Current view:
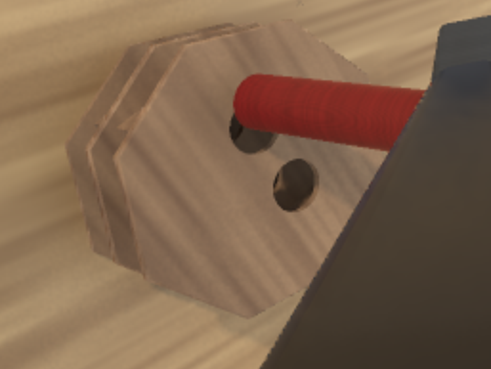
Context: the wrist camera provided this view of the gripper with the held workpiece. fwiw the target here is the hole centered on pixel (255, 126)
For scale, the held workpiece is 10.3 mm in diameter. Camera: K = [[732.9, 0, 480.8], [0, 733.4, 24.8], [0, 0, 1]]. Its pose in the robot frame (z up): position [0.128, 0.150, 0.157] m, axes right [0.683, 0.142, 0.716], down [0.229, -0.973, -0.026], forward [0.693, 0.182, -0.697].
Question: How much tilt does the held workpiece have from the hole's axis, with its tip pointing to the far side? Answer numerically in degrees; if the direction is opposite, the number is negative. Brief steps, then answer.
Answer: If it were straight, the held workpiece would be seen about 29° from end-on
It's seen about 38° from end-on
Its back end leans 38 - 29 = 9° to the far side, so its tip points to the near side
Final answer: -9
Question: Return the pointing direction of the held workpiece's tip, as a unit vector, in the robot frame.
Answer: [-0.16, 0.01, -0.99]
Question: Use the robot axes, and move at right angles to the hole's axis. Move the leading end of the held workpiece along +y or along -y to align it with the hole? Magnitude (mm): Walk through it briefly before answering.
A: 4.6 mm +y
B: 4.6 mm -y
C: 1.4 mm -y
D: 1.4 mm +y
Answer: Move toward the bottom of the picture ≈ 4.7 mm, along [0.04, -1.00, 0.00]
Move to the far side ≈ 3.0 mm, along [1.00, 0.04, 0.00]
y: 4.7 × -1.0 + 3.0 × 0.04 = -4.6 mm
Final answer: B
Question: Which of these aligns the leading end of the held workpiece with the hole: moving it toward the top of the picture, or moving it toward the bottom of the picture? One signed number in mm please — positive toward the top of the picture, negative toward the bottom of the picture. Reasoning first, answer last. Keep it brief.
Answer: Tip at (256, 101), hole at (255, 126)
Gap along the axis ≈ 4.4 mm
Pushed straight in, it lands at (245, 100)
Its miss has a component of 24.9 px toward the top of the picture
Scale that way ≈ 5.33 px/mm
Offset = 24.9 / 5.33 = 4.7 mm
Final answer: -4.7
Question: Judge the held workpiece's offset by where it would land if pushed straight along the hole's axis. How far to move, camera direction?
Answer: 3.0 mm away from the camera.
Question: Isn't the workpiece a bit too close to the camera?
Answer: Yes
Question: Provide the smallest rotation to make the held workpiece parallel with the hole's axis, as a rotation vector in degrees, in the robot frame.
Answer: [-1, -9, 0]
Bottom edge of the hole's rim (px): (251, 154)
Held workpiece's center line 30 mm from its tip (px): (375, 117)
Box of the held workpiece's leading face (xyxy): [233, 73, 279, 129]
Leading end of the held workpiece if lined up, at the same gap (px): (267, 128)
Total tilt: 9°
